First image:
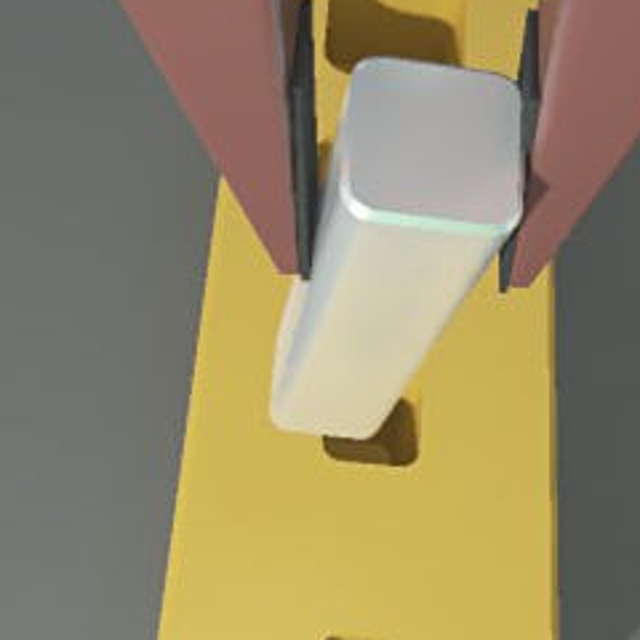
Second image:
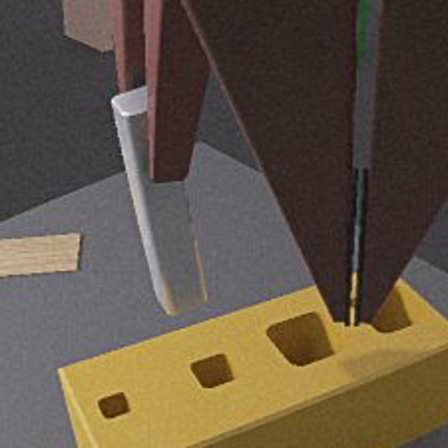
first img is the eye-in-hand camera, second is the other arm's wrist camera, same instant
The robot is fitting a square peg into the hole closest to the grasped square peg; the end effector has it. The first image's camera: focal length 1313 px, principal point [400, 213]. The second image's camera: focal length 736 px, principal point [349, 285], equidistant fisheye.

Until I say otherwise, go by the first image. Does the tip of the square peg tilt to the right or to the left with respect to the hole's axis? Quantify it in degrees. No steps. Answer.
3 degrees left
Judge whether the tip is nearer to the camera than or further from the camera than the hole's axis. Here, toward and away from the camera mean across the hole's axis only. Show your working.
The first image: tip at [328, 380], hole at [372, 417]
The second image: tip at [181, 297], hole at [215, 370]
Let g be the gap along the axis, d the offset away from the first image's camera, and s the offset to the right in the first image
s ≈ -9.8 mm
In the first image it looks 2.8 mm out along the axis: 0.38 g + 0.93 d + 0.05 s = 2.8
In the second image it looks 32.1 mm out along the axis: 0.73 g + 0.1 d - 0.68 s = 32.1
Solving: g = 36.4 mm, d = -11.3 mm
Answer: nearer
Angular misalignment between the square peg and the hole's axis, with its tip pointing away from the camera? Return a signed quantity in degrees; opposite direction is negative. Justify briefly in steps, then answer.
If it were straight, the square peg would be seen about 23° from end-on
It's seen about 16° from end-on
Its top leans 23 - 16 = 7° nearer to the camera, so its tip points further from the camera
Answer: +7
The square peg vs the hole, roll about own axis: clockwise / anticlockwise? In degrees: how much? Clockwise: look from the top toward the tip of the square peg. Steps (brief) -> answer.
Across its tip, its midline runs from [277, 375] to [378, 386]
Matched to the hole, that would run from [277, 375] to [378, 386]
So it's rolled about 0°
Answer: 0 degrees
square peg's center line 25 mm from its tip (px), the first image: [347, 338]
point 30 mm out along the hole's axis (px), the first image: [396, 357]
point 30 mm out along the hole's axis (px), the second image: [212, 320]
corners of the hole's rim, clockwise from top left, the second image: [187, 364], [224, 351], [243, 376], [204, 390]
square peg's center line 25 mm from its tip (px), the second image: [171, 253]
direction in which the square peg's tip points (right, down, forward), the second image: [0.02, 0.75, 0.66]
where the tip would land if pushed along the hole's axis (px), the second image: [187, 360]
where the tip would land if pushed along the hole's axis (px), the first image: [307, 452]
